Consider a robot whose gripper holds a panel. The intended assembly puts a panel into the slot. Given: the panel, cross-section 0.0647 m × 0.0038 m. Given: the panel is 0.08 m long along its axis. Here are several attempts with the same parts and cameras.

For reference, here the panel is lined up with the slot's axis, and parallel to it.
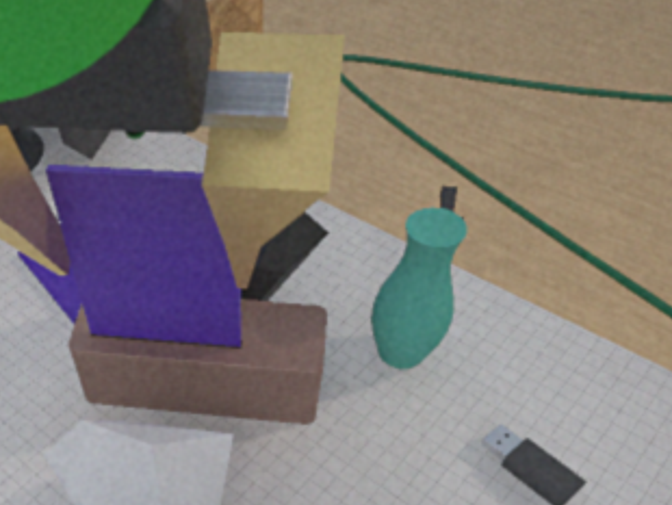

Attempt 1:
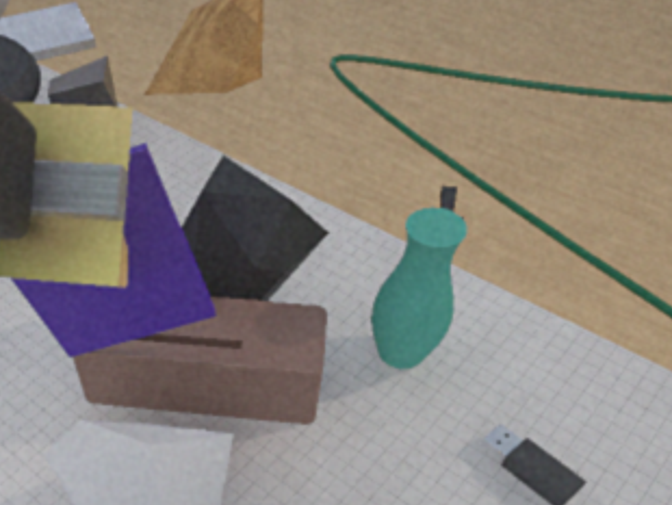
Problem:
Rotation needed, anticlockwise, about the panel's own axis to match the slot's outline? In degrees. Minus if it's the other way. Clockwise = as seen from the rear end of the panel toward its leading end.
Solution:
-15
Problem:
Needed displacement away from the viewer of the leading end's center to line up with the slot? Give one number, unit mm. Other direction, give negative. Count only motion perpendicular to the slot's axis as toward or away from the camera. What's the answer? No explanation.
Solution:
2.6
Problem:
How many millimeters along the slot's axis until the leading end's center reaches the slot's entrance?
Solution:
7.7 mm

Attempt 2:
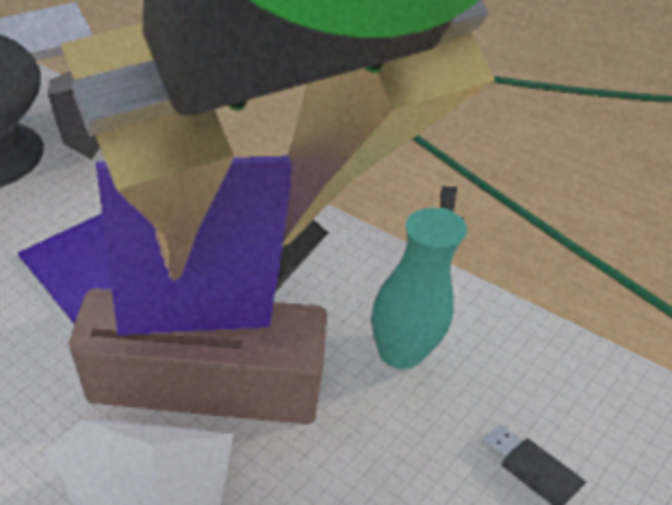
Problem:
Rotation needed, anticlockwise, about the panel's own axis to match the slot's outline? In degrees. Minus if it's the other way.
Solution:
-14
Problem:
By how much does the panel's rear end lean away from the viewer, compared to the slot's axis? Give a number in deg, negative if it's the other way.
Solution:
-1
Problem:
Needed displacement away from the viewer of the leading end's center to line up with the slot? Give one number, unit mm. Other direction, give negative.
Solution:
-1.3
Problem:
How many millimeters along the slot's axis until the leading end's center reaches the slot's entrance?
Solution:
3.0 mm

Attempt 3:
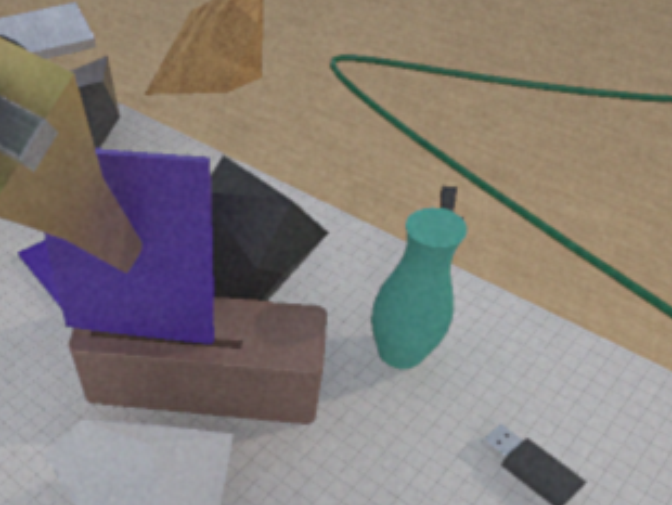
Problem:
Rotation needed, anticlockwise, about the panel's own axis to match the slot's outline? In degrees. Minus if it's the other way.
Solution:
2
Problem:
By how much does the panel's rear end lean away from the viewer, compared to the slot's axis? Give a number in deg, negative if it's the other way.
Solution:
6
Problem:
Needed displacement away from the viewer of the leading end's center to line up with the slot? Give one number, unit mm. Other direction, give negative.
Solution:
-4.3
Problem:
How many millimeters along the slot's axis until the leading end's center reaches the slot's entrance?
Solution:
1.4 mm

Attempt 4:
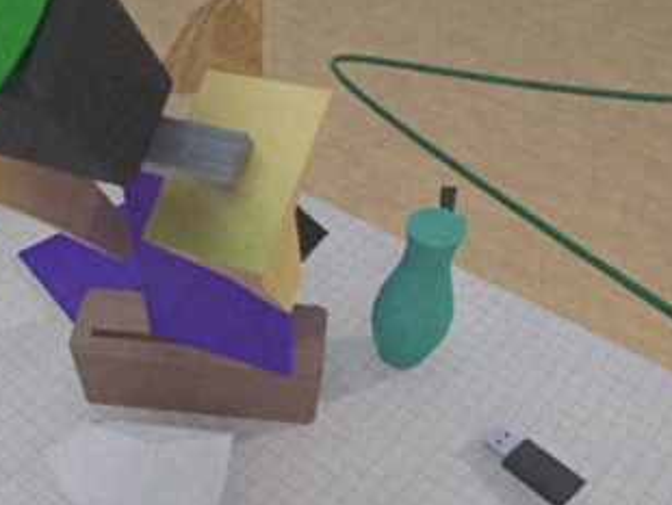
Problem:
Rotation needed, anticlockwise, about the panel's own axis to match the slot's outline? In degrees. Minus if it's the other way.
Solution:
21
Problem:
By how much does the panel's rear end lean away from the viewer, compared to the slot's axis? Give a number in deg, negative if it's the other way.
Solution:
9
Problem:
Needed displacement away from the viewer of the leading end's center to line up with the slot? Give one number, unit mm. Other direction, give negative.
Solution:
15.7
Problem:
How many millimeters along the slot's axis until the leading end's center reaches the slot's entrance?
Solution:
5.9 mm

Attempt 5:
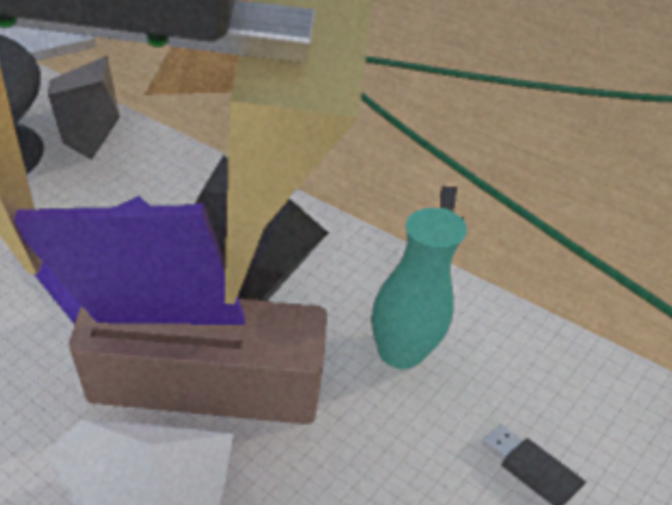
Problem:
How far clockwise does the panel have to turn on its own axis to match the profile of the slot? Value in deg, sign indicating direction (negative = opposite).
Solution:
0
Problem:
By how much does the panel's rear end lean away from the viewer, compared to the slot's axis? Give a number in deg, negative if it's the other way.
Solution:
-17
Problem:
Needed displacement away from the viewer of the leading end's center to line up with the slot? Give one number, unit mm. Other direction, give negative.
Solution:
-3.5
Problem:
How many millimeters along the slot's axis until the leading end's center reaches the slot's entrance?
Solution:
7.0 mm

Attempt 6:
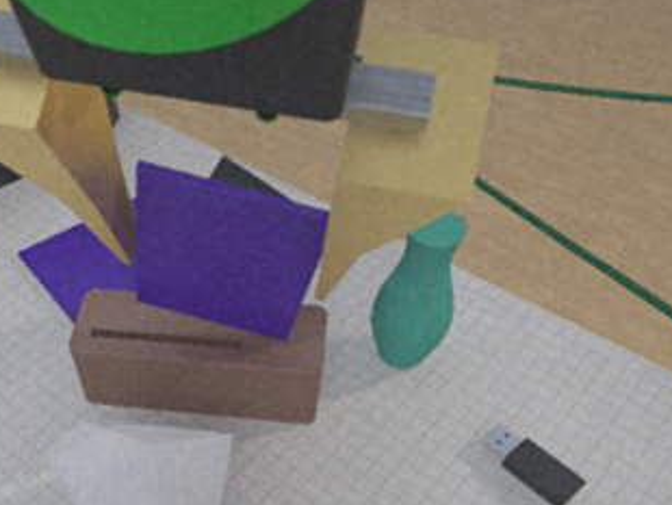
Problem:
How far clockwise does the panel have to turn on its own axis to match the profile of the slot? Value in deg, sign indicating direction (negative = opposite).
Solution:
-5
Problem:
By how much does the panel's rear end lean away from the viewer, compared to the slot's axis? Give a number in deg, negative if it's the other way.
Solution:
-15
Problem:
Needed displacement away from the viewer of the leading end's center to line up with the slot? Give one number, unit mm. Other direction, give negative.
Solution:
-2.7
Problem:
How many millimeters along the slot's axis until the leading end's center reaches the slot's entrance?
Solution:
6.6 mm

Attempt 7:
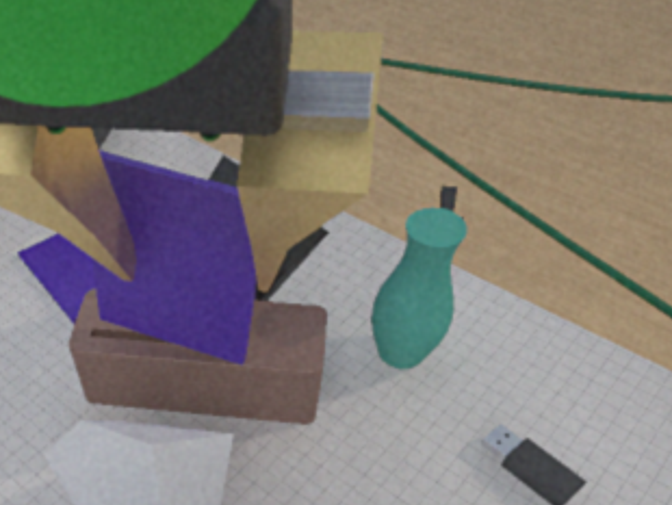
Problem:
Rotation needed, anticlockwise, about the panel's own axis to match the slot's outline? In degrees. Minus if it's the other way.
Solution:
12
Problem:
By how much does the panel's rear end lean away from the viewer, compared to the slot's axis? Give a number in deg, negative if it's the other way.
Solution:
-1
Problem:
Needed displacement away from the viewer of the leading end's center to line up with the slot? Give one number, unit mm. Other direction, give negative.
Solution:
3.6
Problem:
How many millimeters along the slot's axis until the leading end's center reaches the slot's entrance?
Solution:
3.0 mm
